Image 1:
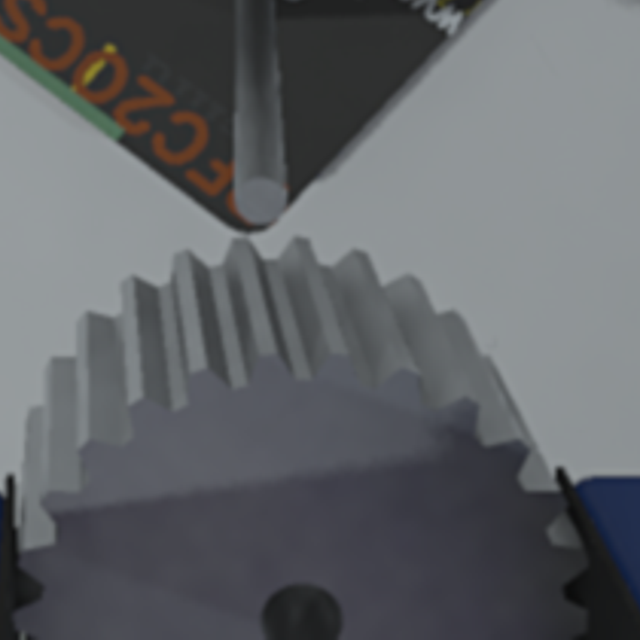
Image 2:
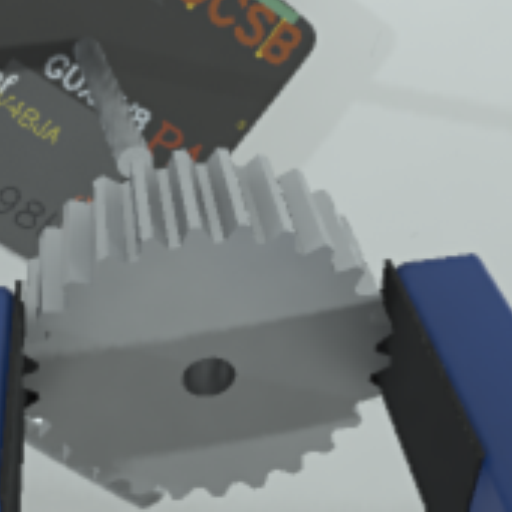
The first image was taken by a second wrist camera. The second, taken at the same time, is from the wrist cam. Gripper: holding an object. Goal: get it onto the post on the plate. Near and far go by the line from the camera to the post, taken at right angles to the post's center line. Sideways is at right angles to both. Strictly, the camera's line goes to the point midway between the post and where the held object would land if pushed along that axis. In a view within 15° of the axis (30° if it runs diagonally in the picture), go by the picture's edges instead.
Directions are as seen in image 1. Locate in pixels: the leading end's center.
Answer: (269, 468)
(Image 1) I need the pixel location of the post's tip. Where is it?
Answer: (260, 201)
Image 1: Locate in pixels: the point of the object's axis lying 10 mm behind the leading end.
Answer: (286, 549)
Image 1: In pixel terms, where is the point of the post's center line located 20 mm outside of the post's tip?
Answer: (263, 302)
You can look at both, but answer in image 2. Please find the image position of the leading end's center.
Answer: (193, 291)
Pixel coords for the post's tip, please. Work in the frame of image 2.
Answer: (135, 162)
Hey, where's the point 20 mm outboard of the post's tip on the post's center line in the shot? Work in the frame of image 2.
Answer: (158, 216)
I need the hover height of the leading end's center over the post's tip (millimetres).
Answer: 43.4
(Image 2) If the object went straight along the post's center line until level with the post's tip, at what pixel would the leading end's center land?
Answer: (135, 159)
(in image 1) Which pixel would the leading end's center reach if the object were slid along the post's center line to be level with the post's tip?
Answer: (260, 206)
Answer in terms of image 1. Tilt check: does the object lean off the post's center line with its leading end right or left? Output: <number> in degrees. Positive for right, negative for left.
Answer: -7
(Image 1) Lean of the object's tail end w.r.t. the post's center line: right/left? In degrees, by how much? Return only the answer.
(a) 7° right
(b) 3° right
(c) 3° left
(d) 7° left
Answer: a
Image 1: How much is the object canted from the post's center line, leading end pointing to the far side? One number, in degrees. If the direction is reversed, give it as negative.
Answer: 4
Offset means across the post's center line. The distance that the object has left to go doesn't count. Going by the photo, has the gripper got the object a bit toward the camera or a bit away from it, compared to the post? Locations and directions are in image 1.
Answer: A bit away from the camera, 0.7 mm.
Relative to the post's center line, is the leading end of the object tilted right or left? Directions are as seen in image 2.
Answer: Right
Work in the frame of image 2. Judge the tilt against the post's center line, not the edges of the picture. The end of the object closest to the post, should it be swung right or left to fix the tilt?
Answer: It should be swung left.
